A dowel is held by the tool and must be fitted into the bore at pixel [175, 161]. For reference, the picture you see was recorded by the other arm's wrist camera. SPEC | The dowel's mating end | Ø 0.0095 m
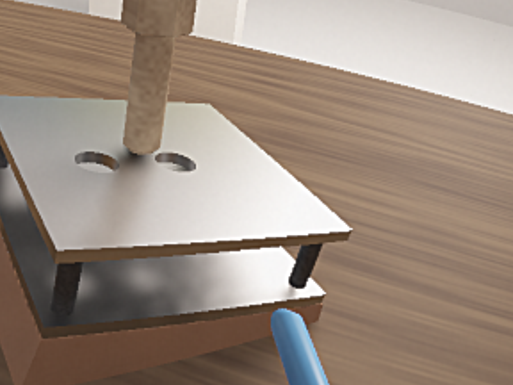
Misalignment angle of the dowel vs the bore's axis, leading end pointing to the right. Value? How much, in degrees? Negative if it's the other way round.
5
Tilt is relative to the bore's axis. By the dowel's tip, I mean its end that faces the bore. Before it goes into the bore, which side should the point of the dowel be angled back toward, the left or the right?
It should be angled back toward the left.
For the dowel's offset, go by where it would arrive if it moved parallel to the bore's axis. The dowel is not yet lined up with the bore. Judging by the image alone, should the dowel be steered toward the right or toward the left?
Toward the right
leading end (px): (141, 148)
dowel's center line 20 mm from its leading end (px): (150, 72)
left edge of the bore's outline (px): (154, 157)
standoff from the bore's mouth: 1.1 mm
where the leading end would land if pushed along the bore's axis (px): (140, 152)
